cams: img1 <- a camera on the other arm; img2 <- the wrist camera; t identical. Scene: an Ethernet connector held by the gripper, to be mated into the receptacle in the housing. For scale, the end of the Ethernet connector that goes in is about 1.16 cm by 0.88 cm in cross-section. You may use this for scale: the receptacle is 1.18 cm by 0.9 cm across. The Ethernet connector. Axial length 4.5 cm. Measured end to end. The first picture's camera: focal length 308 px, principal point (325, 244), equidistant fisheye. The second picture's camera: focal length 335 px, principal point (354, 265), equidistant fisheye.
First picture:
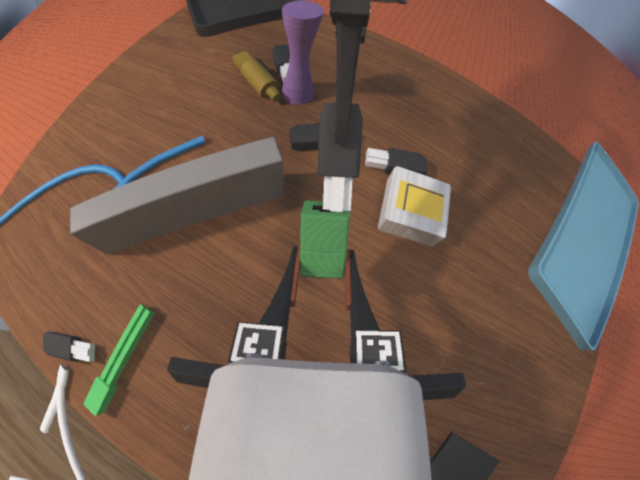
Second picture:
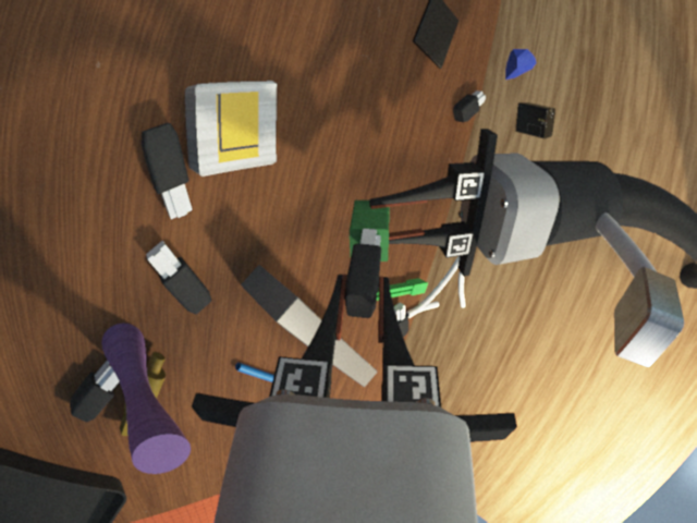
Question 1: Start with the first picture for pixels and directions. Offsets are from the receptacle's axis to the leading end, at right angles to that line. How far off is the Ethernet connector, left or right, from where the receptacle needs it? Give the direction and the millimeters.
5 mm right

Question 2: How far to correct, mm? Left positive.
5 mm

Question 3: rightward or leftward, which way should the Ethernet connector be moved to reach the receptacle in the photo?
leftward

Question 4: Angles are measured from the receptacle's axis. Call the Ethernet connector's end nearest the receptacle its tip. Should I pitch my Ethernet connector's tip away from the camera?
Yes.
